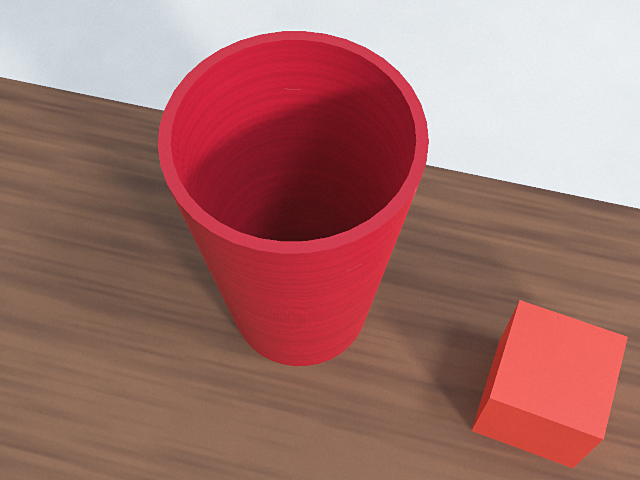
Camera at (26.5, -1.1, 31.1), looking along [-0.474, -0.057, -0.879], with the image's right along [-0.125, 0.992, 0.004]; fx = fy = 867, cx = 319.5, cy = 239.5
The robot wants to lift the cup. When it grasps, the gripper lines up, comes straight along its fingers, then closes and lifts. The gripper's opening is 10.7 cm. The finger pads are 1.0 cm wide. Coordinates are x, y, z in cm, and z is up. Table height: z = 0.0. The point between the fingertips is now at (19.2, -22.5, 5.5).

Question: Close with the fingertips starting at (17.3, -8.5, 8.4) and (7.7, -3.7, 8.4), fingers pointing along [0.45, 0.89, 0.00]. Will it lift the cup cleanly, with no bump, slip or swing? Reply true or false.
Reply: false
